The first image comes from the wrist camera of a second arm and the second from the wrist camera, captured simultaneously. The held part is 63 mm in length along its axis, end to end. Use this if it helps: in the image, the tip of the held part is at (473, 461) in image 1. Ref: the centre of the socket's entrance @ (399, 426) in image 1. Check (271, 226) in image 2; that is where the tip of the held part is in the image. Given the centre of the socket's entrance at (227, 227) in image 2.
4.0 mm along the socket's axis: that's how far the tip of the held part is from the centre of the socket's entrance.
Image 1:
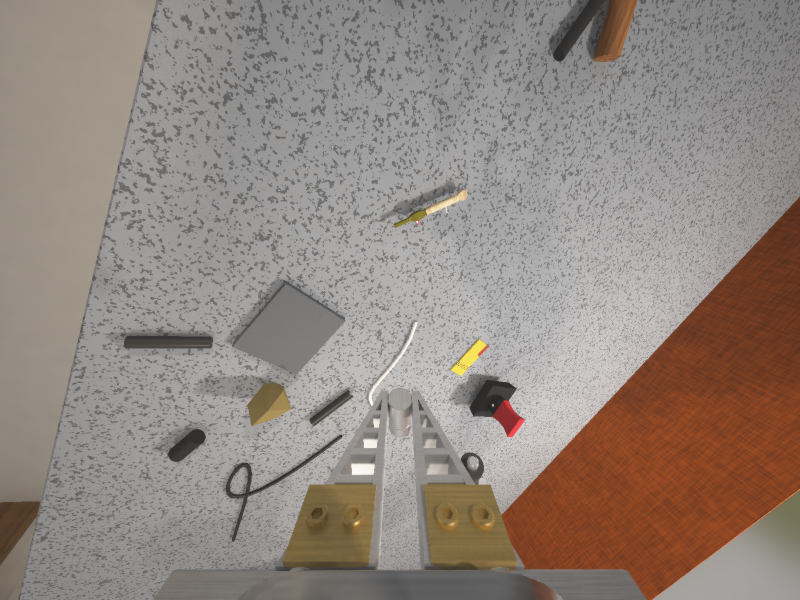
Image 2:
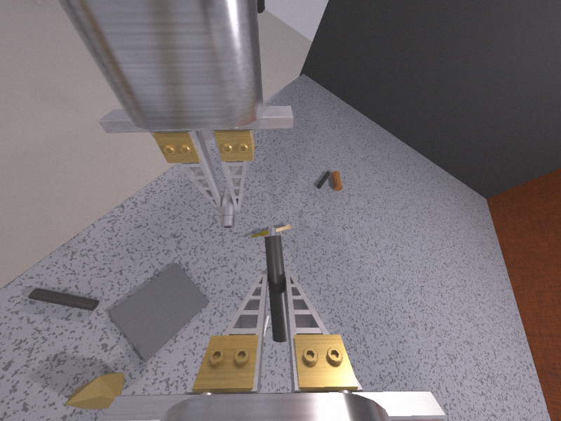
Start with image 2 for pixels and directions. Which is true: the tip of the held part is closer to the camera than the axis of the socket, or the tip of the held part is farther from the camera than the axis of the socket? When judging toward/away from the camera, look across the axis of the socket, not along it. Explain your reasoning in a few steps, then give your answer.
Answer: Image 2: leading end at (271, 226), socket at (227, 227)
Image 1: leading end at (473, 461), socket at (399, 426)
Let g be the gap along the axis, d the offset away from image 2's camera, and s the offset to the right in image 2
s ≈ 29.2 mm
In image 2 it looks -0.4 mm out along the axis: 0.98 g + 0.21 d - 0.02 s = -0.4
In image 1 it looks 13.3 mm out along the axis: 0.42 g - 0.9 d - 0.13 s = 13.3
Solving: g = 3.9 mm, d = -17.2 mm
Answer: closer

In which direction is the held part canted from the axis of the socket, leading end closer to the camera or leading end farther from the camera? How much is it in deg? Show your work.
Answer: Leading end at (271, 226)
50 mm back along its center line: (279, 312)
If it were straight, that would be at (274, 314)
The difference has a component of 1.6 px farther from the camera
At about 0.47 px/mm, that's 1.6 / 0.47 = 3.4 mm
Its rear end leans asin(3.4 / 50) = 4° that way, so its leading end points closer to the camera
Answer: 4 deg closer

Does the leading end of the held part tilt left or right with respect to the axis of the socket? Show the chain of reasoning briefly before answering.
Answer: Leading end at (271, 226)
50 mm back along its center line: (279, 312)
If it were straight, that would be at (274, 314)
The difference has a component of 5.8 px right
At about 1.74 px/mm, that's 5.8 / 1.74 = 3.3 mm
Its rear end leans asin(3.3 / 50) = 4° that way, so its leading end points left
Answer: left

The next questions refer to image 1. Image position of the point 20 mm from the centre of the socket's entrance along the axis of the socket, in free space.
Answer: (399, 445)

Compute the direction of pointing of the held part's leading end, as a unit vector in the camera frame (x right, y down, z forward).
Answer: [-0.06, -0.72, -0.69]

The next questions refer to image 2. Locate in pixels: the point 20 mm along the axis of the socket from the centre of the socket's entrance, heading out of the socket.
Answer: (226, 256)

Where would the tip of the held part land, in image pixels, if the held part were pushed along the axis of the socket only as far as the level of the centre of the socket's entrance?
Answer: (271, 220)

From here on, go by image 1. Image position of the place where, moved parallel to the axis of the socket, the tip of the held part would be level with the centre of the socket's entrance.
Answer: (475, 457)

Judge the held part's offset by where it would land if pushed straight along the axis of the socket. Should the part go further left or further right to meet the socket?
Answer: left

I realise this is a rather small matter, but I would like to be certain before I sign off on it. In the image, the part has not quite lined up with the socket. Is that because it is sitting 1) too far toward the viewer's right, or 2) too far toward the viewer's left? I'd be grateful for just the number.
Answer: 1
